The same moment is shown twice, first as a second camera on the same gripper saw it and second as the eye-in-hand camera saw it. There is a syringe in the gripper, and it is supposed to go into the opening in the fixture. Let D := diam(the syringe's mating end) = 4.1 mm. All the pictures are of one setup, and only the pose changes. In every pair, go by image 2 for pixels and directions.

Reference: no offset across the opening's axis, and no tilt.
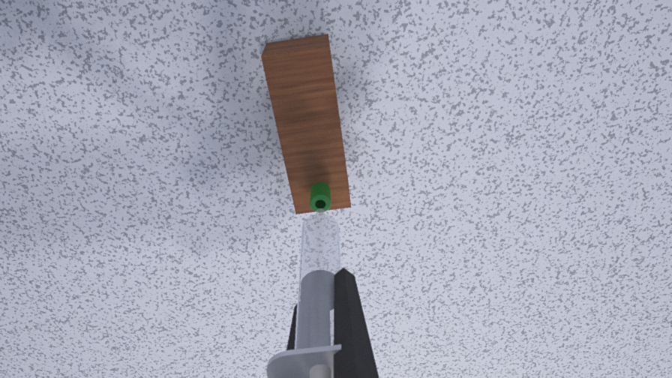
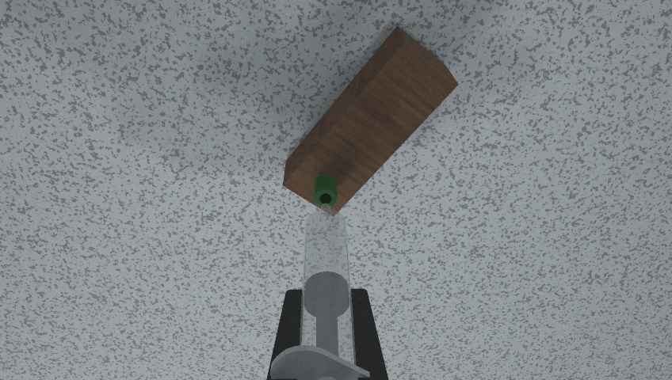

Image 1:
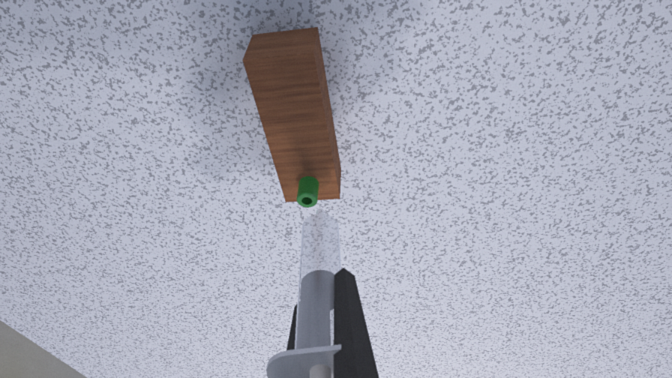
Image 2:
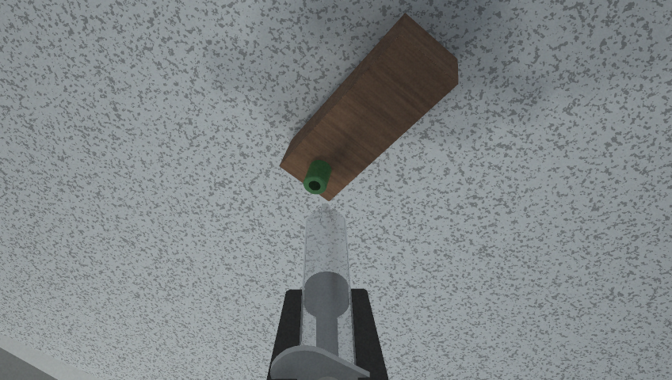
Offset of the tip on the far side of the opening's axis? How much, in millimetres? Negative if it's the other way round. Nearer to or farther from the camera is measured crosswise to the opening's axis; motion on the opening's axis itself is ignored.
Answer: 1.5

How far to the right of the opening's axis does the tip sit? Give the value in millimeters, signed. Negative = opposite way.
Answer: 6.4
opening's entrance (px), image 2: [314, 185]
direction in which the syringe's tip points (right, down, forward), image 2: [-0.02, -0.53, 0.85]
